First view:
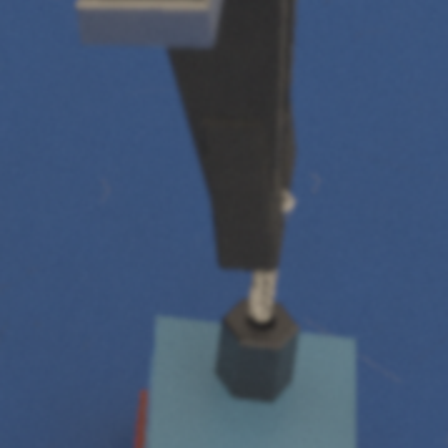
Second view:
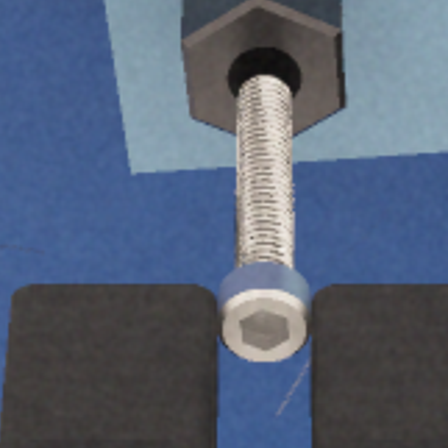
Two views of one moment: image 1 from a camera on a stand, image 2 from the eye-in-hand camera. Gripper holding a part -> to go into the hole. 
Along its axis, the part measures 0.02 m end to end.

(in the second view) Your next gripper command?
It's lined up and straight, so push it straight in.
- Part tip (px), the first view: (259, 313)
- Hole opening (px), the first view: (261, 320)
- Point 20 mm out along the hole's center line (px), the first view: (276, 206)
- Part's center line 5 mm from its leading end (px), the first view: (263, 285)
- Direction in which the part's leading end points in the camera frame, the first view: [0.02, 0.82, 0.58]
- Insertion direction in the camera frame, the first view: [0.03, 0.82, 0.58]
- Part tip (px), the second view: (264, 96)
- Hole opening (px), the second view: (264, 78)
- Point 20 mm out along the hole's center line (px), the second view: (264, 308)
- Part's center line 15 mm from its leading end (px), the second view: (264, 265)
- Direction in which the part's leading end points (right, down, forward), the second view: [0.00, -0.67, 0.74]
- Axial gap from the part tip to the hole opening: 1.3 mm
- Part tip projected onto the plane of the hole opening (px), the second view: (264, 83)
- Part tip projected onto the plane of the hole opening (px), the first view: (258, 320)
